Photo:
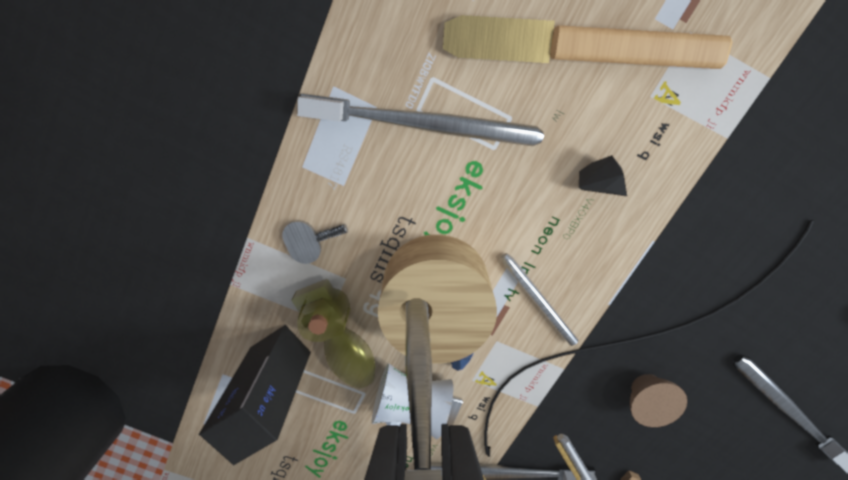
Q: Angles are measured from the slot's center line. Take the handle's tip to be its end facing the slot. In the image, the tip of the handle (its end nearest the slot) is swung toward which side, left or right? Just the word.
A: left

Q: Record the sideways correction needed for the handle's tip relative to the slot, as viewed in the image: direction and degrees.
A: Right, 1.9°

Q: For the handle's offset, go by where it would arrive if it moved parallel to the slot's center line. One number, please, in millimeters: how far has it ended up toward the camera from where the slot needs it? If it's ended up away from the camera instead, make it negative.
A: +12.2 mm

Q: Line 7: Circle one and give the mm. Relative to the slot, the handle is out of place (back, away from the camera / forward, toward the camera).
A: Forward, toward the camera, 12.2 mm
